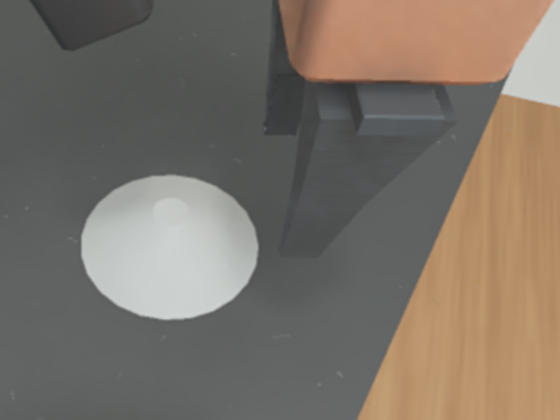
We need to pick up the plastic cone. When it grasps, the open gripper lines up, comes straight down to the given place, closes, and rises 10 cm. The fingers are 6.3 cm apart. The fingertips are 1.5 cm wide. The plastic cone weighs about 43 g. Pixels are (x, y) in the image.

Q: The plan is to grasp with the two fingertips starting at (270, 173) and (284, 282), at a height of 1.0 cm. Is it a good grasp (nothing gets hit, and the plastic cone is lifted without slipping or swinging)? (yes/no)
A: no
